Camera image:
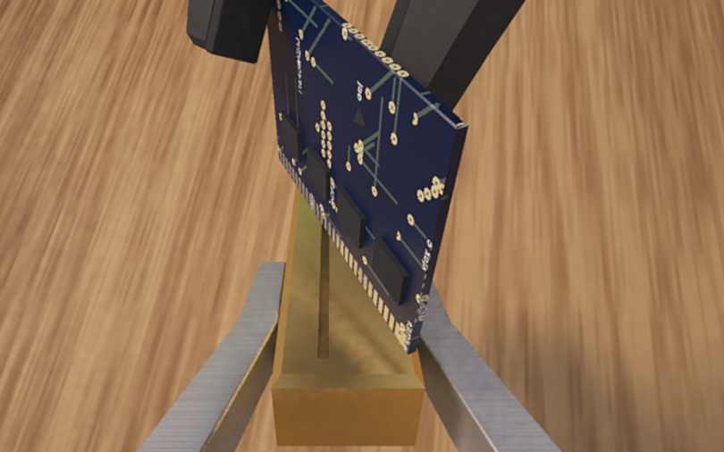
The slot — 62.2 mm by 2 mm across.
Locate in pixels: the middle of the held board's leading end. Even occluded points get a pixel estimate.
[335, 238]
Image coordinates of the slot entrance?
[324, 259]
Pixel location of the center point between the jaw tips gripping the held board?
[298, 90]
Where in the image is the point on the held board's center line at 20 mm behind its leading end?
[336, 157]
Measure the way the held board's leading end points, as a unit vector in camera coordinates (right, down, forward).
[0.00, 0.67, 0.75]
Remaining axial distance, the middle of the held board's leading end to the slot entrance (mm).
9.2 mm
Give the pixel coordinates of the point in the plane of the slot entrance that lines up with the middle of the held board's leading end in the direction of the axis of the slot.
[335, 274]
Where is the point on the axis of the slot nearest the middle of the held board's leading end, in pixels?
[324, 224]
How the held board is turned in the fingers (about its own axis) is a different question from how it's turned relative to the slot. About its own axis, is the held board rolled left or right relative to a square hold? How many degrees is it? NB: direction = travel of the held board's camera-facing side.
Left, 23 degrees
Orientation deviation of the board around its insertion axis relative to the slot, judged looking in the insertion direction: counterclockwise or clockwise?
counterclockwise
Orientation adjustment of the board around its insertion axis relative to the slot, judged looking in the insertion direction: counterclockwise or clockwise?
clockwise
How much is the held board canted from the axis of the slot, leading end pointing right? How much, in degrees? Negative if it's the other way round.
0
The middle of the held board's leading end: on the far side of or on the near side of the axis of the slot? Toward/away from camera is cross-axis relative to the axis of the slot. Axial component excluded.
Near side
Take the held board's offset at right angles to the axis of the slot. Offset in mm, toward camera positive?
5.9 mm
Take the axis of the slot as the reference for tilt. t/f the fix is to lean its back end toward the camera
false
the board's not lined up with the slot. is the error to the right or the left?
to the right
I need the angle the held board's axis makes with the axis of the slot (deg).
12 degrees
